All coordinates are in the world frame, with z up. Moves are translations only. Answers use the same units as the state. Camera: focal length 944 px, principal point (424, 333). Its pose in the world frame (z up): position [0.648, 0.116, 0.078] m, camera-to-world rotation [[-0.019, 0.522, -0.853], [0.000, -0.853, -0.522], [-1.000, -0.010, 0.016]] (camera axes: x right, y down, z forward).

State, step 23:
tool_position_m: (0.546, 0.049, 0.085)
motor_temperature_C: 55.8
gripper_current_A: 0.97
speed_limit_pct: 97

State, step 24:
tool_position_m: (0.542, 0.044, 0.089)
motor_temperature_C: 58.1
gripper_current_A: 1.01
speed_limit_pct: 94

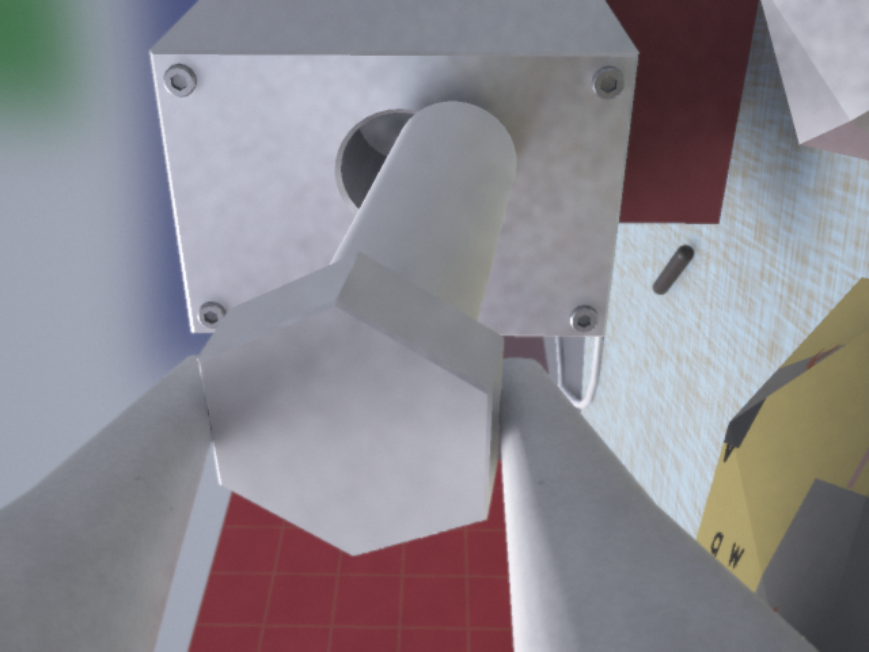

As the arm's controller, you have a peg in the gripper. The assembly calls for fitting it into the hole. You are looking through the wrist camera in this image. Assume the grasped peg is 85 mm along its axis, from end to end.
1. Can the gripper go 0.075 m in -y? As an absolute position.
(0.542, -0.031, 0.089)
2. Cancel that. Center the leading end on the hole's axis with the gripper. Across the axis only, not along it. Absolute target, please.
(0.542, 0.039, 0.100)
